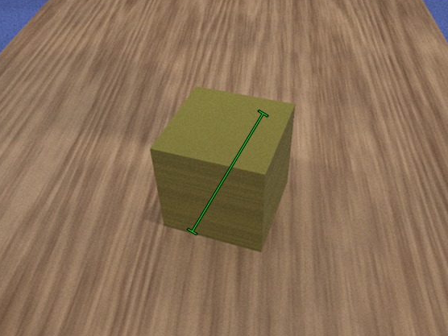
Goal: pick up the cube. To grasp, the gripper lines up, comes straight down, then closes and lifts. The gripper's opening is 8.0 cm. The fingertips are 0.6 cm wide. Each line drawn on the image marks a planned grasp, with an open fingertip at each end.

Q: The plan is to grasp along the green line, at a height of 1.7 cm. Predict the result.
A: It's held firmly, and lifts cleanly.
